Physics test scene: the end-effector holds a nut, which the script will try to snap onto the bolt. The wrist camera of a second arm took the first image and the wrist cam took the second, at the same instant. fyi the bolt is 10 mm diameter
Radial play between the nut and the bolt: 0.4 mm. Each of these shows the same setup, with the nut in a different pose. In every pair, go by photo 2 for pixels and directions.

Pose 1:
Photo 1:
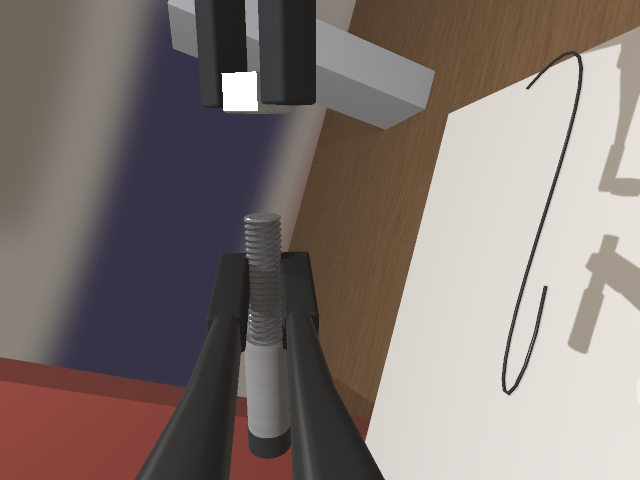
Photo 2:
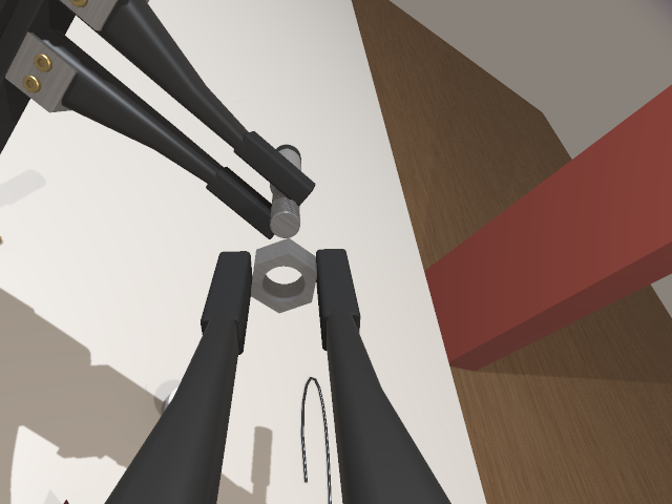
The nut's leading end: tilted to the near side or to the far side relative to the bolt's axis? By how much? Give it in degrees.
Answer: 0°

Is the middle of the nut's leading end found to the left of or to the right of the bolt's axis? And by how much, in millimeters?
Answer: 0.0 mm

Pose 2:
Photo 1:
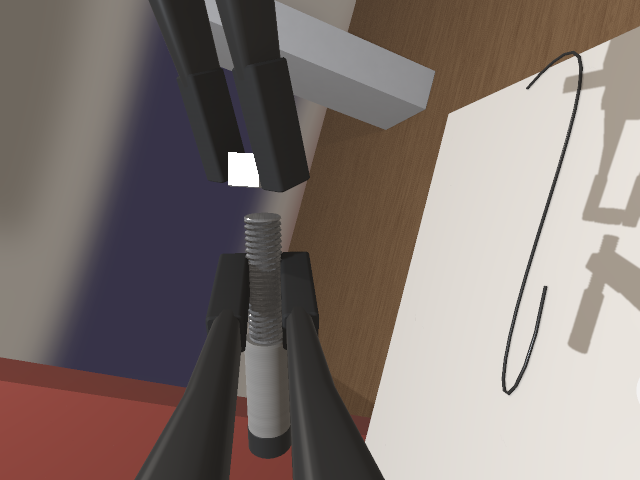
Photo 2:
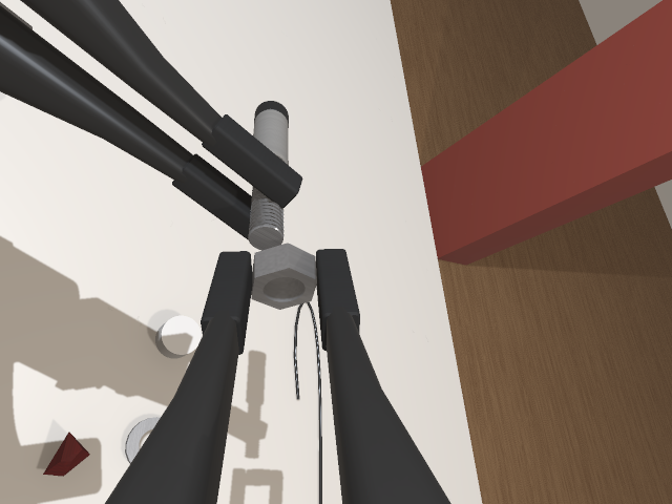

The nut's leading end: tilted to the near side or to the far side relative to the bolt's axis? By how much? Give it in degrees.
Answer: 5° to the near side

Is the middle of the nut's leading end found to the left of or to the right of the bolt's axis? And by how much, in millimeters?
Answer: 4.8 mm right

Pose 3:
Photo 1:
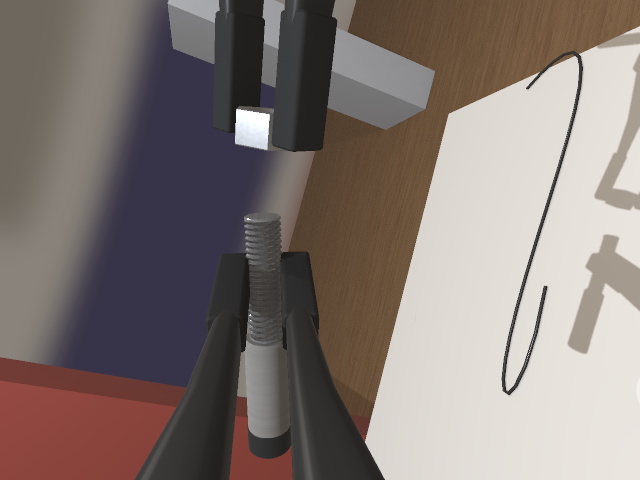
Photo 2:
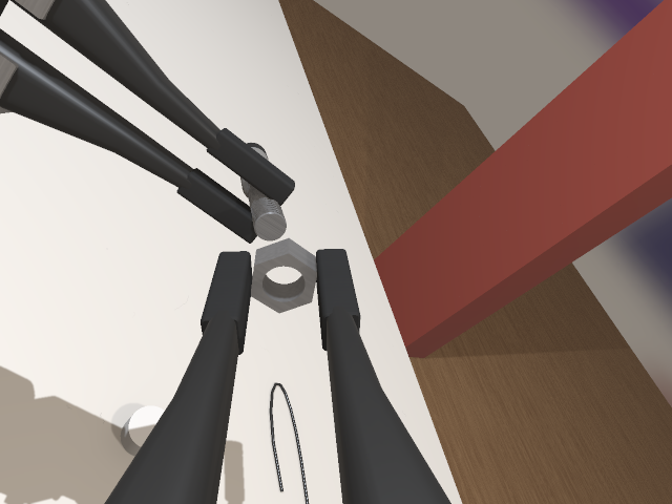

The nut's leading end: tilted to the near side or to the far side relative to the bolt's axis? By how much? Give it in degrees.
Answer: 2° to the far side

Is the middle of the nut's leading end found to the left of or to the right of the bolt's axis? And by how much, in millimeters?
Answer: 0.6 mm right

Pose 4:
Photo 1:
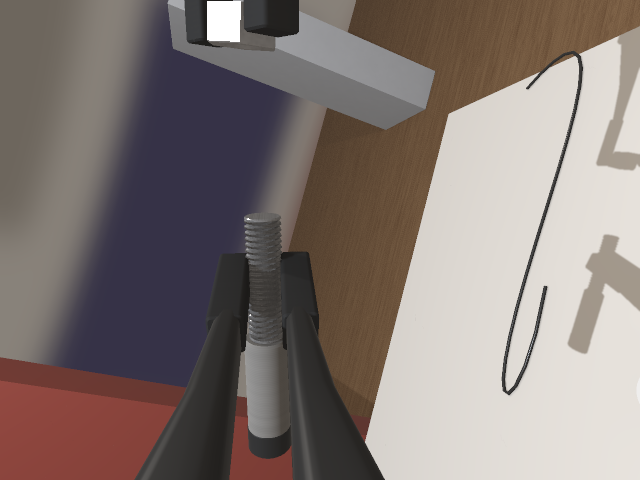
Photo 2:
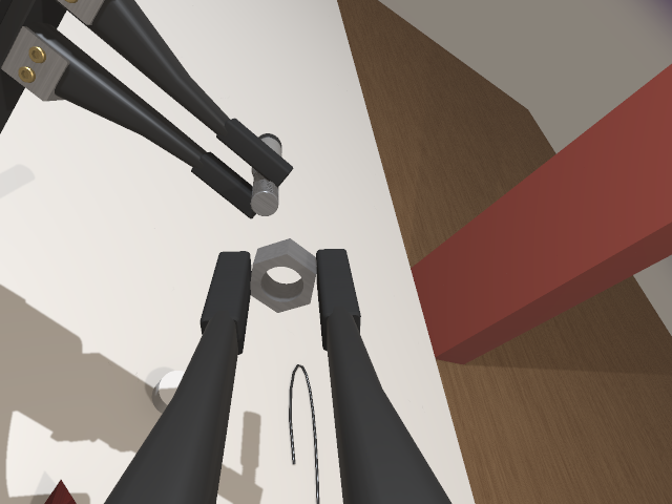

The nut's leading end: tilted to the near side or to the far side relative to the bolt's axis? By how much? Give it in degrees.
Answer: 1° to the near side

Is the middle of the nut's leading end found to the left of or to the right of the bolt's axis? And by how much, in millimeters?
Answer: 6.6 mm right

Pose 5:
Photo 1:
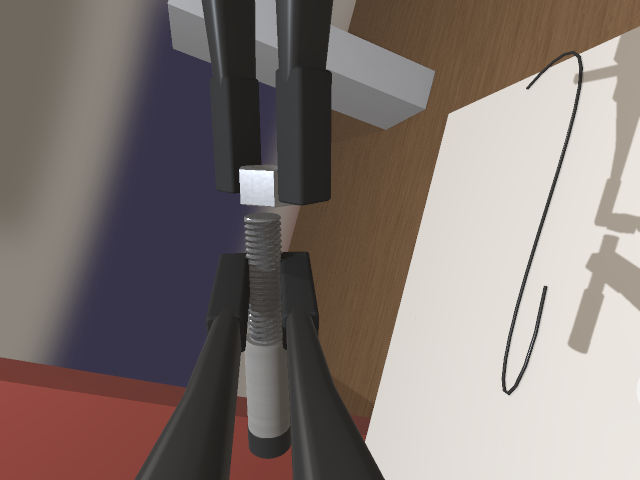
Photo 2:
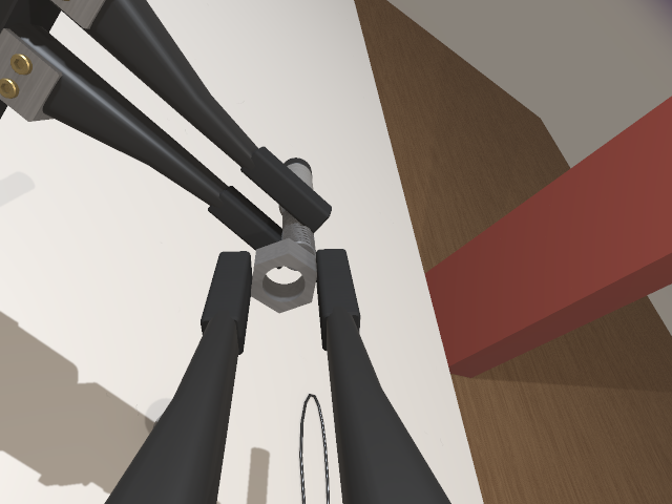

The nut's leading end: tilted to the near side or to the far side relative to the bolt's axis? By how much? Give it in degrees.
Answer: 0°

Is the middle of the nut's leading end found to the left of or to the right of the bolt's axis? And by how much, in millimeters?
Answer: 4.0 mm left
